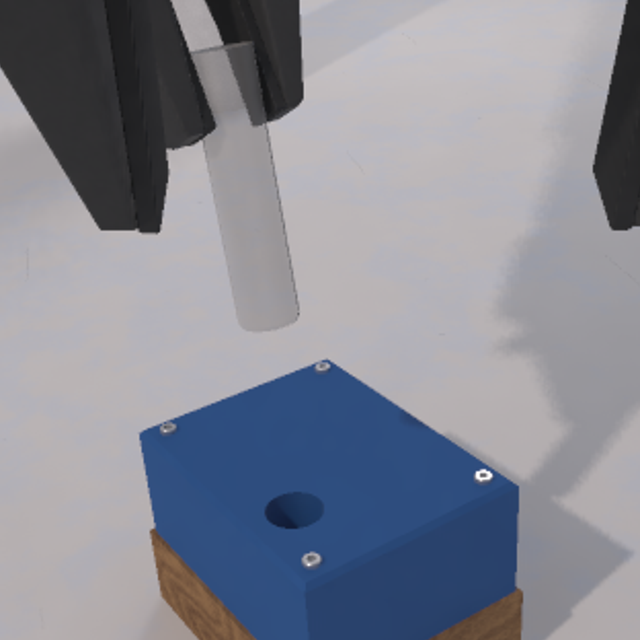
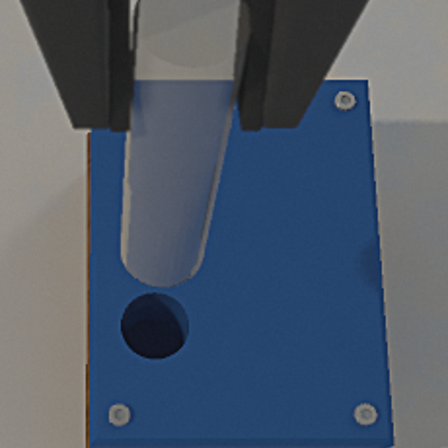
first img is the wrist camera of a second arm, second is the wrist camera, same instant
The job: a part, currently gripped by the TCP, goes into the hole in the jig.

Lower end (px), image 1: (269, 322)
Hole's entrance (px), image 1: (294, 510)
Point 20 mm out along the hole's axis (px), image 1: (287, 431)
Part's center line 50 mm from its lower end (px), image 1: (220, 56)
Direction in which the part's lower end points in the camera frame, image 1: [0.16, 0.92, 0.36]
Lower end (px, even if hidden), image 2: (161, 252)
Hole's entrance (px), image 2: (155, 325)
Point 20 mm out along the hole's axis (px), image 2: (160, 299)
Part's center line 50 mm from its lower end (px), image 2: (190, 28)
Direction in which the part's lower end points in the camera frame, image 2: [-0.02, 0.44, 0.90]
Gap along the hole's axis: 45 mm
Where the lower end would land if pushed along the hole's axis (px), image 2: (148, 321)
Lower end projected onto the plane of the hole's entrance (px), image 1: (288, 510)

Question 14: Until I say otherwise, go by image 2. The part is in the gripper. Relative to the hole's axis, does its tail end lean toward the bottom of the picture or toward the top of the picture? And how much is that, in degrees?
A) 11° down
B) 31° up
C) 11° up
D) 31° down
C

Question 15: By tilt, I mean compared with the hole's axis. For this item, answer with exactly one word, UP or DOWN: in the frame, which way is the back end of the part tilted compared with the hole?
UP

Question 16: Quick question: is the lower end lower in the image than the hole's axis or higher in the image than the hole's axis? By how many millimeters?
Higher, 1 mm

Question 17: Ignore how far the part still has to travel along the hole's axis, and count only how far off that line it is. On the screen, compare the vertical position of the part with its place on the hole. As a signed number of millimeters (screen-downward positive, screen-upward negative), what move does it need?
+1 mm

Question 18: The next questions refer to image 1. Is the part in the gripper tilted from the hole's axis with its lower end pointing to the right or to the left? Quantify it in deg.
Right, 5°

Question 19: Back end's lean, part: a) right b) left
b
